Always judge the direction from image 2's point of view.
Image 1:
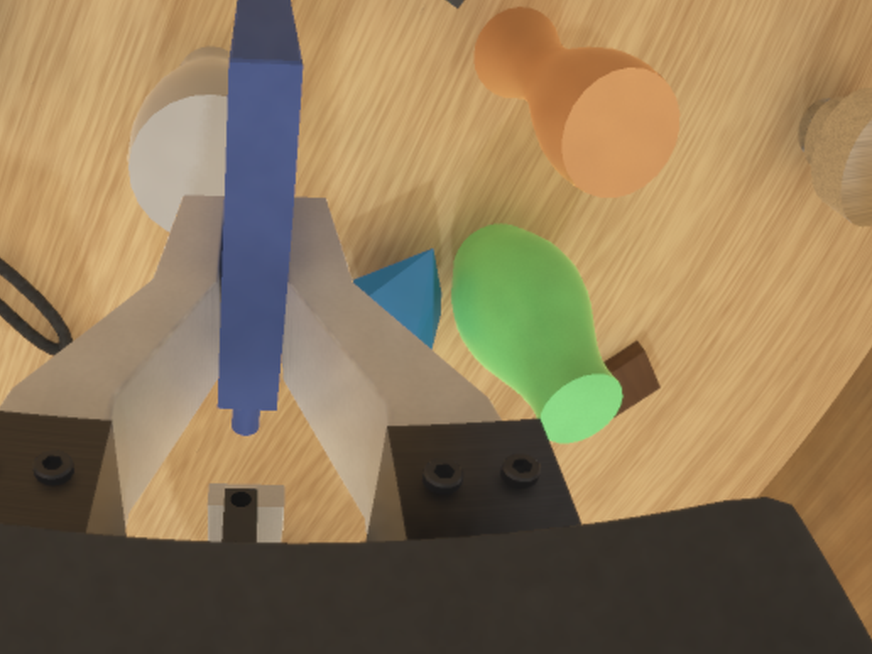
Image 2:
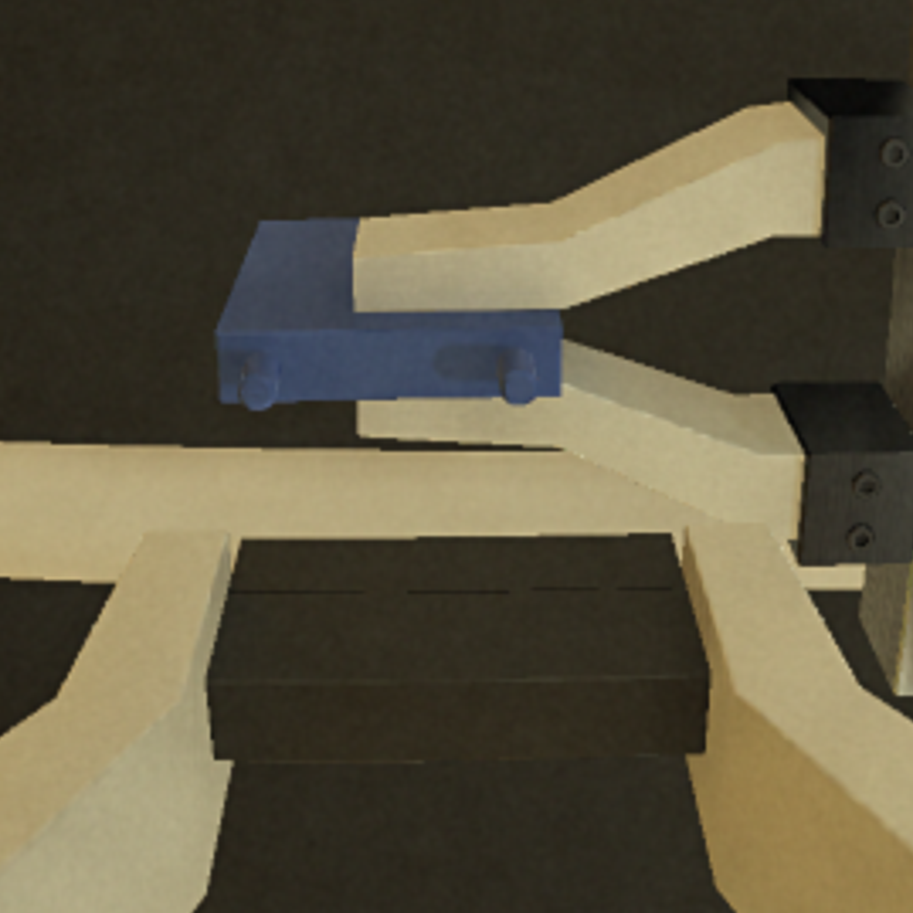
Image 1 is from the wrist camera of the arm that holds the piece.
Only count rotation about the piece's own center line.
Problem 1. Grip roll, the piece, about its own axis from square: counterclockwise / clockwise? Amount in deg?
0 degrees
